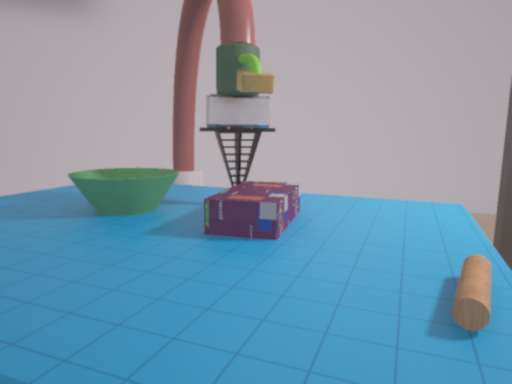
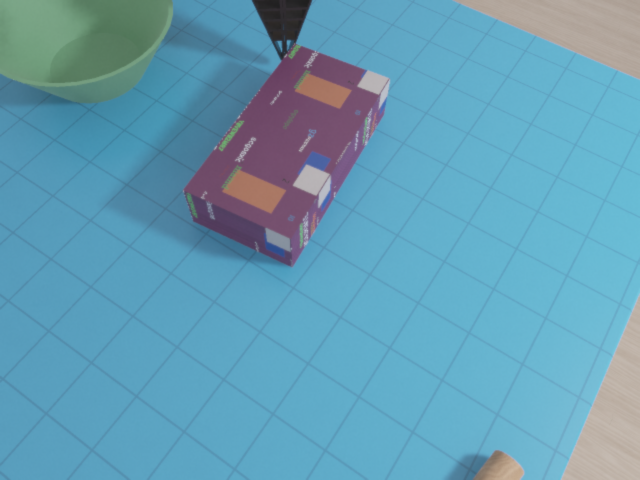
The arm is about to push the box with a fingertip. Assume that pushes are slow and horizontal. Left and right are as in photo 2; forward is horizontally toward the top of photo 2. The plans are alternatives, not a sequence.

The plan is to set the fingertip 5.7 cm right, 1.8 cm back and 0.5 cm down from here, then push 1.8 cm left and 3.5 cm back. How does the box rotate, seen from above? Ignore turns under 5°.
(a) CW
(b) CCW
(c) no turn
c

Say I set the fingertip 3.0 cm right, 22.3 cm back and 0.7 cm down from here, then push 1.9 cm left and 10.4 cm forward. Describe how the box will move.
It slides, and turns clockwise by about 25° (seen from above).

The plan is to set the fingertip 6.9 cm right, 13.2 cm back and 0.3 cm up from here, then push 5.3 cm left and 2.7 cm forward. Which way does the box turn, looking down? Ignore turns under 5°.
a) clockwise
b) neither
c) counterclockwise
b
